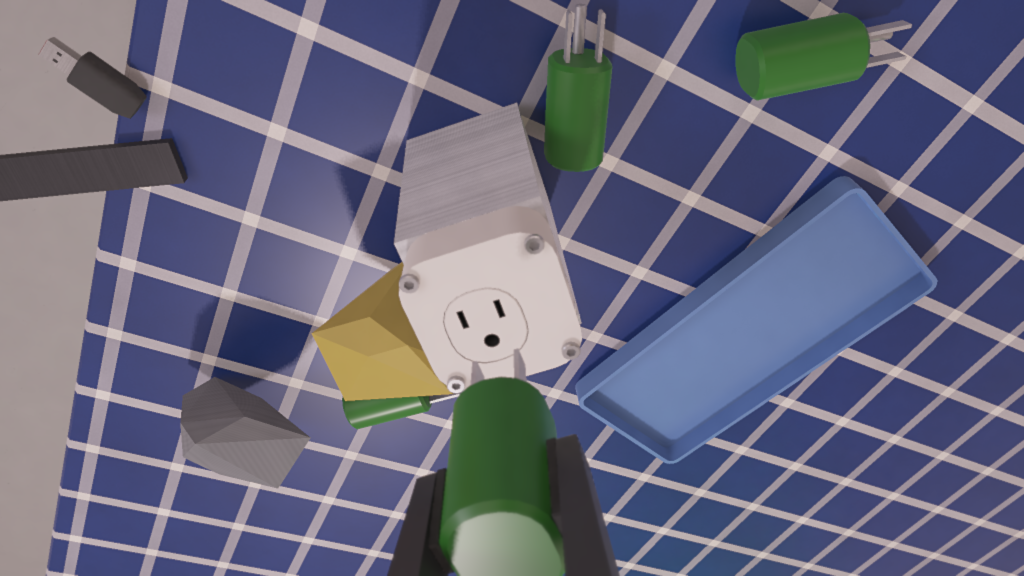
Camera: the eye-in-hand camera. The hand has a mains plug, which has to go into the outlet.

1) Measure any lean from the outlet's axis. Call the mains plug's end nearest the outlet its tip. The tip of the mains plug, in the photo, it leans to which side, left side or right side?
right

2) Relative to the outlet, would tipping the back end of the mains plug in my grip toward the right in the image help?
Yes

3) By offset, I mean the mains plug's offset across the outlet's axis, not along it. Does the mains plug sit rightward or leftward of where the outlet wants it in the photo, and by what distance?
Rightward, 5.3 mm

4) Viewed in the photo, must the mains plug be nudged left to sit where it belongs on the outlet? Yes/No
Yes

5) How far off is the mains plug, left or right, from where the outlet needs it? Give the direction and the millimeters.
5.3 mm right

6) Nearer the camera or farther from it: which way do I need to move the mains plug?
Farther from it.

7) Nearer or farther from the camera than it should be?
nearer
